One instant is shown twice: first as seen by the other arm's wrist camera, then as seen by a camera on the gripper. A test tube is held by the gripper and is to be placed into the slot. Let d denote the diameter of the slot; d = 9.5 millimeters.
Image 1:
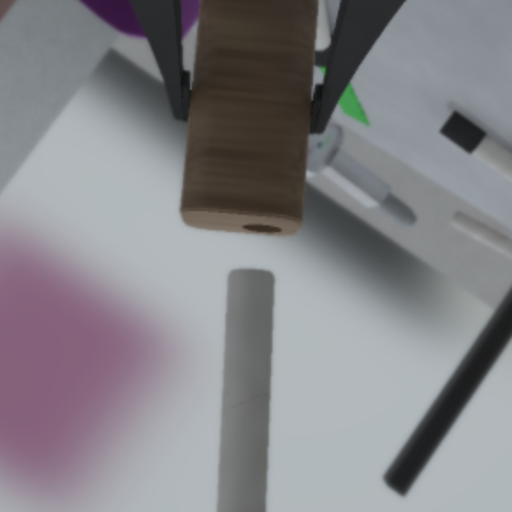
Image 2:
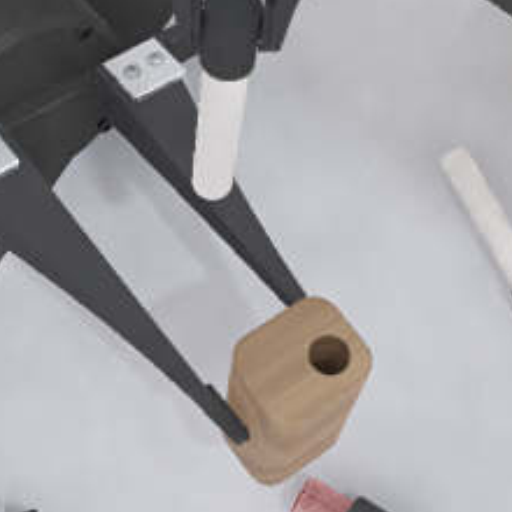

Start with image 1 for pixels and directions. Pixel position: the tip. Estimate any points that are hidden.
x=251, y=271

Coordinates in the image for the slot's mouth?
x=262, y=228

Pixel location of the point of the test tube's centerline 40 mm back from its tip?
x=241, y=500

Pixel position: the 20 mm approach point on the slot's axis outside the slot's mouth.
x=255, y=313

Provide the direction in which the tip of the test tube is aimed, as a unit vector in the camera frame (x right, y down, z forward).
[0.03, -0.99, 0.16]

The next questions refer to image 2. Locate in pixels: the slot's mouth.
x=329, y=355

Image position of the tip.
x=211, y=184

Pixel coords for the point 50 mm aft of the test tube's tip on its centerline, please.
x=229, y=39

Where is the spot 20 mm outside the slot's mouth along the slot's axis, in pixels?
x=342, y=320

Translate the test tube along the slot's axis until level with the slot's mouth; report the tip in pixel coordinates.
x=209, y=218

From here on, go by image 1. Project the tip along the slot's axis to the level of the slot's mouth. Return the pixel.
x=258, y=184

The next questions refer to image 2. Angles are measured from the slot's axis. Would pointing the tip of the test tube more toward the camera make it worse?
Yes

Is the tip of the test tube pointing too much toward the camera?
Yes

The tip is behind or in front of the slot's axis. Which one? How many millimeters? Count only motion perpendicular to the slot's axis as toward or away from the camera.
behind, 27.0 mm

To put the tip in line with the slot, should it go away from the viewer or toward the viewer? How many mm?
toward, 27.0 mm

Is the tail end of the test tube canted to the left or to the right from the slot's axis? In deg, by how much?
right, 1°
